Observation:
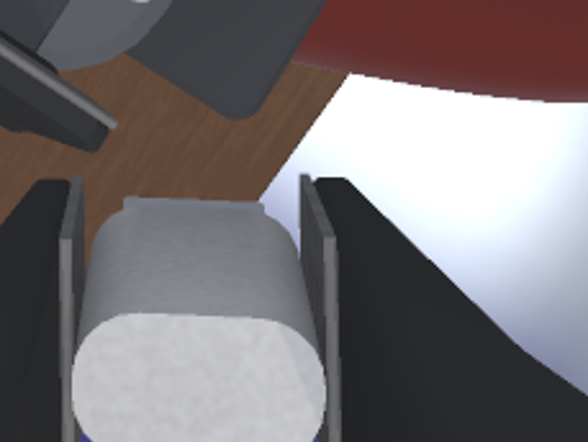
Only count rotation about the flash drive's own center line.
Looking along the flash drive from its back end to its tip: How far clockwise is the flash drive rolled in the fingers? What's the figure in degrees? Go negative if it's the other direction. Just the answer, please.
3

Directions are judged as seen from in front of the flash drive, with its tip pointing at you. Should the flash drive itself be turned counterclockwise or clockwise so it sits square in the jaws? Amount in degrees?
Clockwise, 3 degrees

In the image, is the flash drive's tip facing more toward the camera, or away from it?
Away

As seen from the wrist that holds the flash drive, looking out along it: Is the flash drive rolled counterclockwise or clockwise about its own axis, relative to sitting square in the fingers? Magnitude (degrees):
Clockwise, 3 degrees
